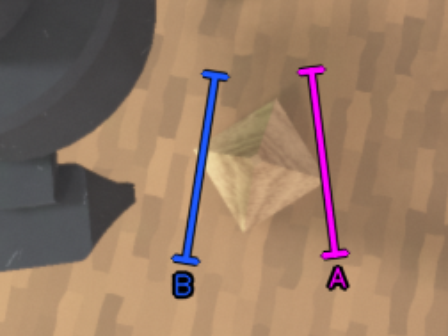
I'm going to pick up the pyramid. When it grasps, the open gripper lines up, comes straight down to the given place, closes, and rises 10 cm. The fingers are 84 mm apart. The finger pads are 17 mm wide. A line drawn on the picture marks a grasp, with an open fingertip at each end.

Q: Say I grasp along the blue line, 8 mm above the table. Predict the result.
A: It slips out of the fingers as they lift.
